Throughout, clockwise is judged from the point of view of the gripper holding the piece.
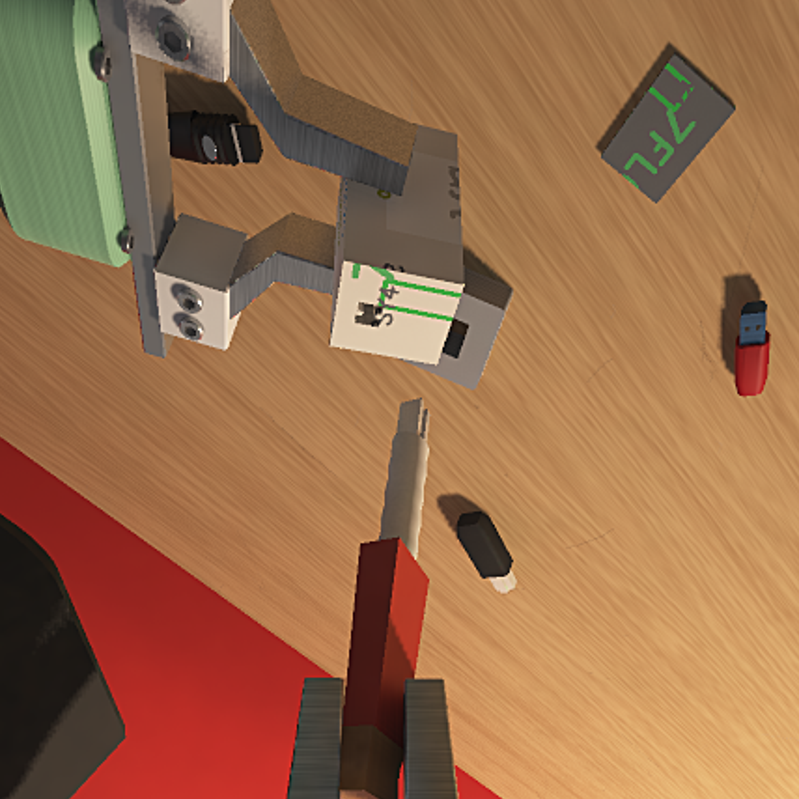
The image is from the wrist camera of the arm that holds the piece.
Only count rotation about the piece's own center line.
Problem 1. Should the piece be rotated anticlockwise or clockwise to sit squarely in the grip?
Clockwise

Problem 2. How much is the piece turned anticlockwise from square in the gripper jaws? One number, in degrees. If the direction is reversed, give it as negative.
25
